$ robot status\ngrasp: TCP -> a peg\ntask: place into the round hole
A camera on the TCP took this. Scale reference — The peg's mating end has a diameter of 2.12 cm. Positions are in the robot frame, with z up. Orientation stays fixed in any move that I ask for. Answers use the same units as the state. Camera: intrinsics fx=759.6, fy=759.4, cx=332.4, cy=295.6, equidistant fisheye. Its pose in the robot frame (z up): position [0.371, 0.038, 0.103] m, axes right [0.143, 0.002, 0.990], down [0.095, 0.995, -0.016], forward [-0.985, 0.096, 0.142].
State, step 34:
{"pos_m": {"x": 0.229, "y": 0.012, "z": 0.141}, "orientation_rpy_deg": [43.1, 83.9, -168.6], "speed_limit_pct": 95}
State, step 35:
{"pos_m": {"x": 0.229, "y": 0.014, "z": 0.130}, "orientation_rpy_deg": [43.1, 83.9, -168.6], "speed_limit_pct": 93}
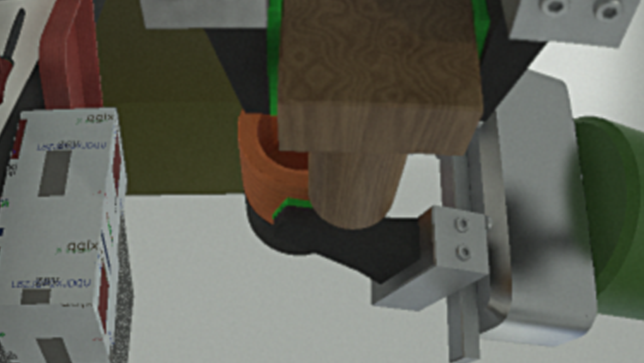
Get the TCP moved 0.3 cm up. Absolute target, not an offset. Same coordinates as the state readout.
{"x": 0.229, "y": 0.014, "z": 0.133}
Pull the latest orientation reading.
[43.1, 83.9, -168.6]
